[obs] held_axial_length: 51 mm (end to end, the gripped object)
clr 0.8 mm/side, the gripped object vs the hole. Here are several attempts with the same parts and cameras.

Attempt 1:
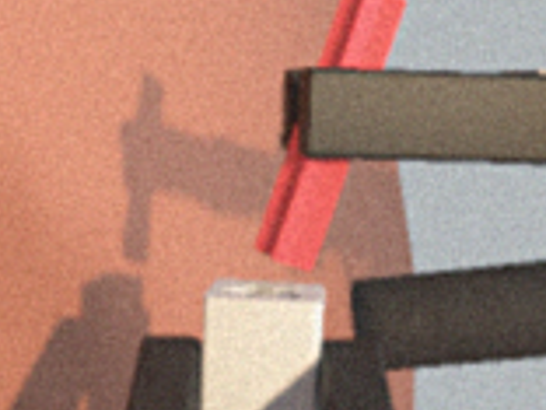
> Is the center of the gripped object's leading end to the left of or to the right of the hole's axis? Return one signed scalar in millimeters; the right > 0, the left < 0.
3.2
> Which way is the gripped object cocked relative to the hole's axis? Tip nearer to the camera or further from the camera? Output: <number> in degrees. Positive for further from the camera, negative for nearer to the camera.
-1.4
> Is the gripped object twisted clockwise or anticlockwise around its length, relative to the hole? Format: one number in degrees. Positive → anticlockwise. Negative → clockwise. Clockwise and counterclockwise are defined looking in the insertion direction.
-1.1

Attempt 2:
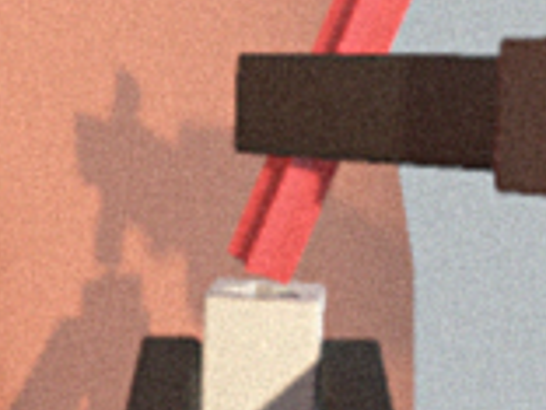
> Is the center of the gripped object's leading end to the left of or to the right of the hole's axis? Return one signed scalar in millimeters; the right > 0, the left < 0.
-0.9
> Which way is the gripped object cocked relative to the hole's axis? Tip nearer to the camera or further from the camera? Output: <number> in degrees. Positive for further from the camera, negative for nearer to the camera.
7.3
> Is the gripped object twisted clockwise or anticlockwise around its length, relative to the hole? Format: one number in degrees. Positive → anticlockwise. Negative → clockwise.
-2.0

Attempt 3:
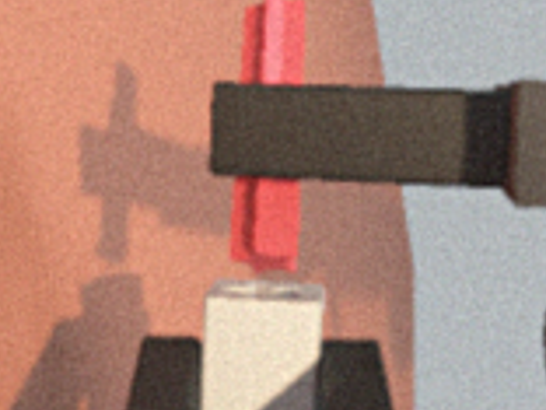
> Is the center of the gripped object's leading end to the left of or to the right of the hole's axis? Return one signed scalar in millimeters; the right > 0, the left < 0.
-0.1
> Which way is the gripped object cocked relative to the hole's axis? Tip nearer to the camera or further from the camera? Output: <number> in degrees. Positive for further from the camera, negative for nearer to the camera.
-30.2
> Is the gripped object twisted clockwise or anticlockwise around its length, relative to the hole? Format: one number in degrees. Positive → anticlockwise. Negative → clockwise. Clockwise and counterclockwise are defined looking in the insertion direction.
5.2

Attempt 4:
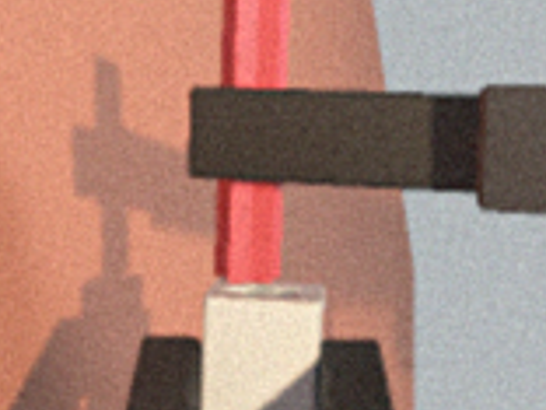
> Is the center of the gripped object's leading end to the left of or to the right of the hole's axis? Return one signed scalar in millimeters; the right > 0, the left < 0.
-3.2
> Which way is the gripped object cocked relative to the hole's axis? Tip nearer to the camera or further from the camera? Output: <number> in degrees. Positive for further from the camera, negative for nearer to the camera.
0.0
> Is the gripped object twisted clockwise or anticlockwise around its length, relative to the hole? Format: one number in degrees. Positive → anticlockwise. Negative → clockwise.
-6.7

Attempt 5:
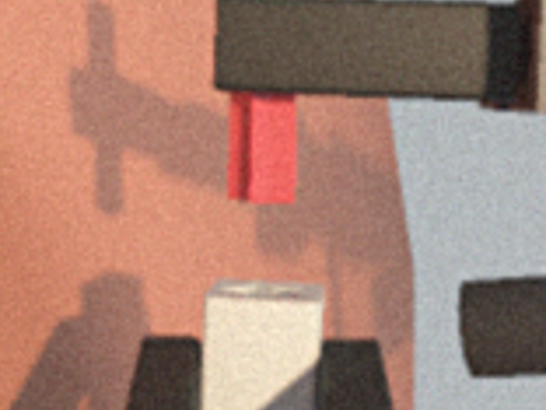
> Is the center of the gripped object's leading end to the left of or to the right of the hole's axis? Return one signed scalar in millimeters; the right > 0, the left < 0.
-0.8
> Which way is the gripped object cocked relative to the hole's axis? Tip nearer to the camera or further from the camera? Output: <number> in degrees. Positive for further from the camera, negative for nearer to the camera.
0.2
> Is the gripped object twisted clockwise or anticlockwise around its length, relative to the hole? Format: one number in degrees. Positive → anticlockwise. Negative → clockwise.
2.4

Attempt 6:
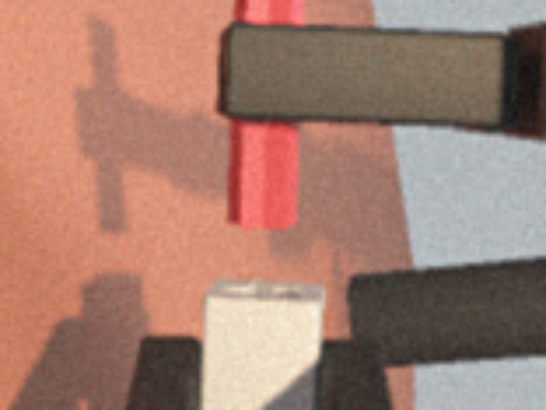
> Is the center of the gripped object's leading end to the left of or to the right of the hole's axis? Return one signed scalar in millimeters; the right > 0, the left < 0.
-1.1
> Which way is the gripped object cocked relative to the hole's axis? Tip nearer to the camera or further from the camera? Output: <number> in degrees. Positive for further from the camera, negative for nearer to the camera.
0.0
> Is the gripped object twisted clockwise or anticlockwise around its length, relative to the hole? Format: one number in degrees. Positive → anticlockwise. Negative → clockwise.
-10.4

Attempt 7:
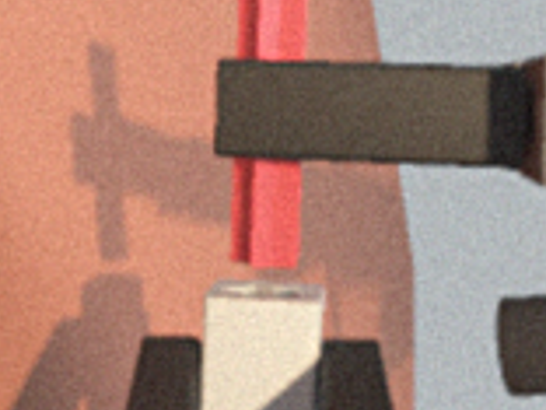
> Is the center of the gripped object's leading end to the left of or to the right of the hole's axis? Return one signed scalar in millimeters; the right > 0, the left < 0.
0.0
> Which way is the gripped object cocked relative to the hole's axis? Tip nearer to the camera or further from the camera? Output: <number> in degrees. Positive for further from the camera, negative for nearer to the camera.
0.0
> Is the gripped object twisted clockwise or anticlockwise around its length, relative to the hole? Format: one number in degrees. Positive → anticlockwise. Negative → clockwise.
0.0

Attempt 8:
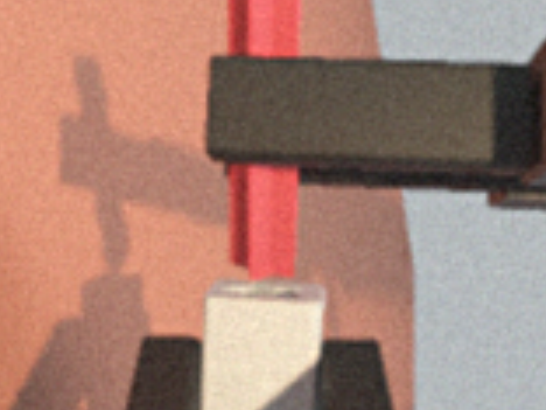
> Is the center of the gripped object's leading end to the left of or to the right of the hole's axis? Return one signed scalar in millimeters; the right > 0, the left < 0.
-0.2
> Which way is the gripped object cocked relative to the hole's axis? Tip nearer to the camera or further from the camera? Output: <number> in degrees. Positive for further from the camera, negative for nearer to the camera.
20.2
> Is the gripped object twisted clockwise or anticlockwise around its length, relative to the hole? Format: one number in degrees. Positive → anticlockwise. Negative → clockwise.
0.7
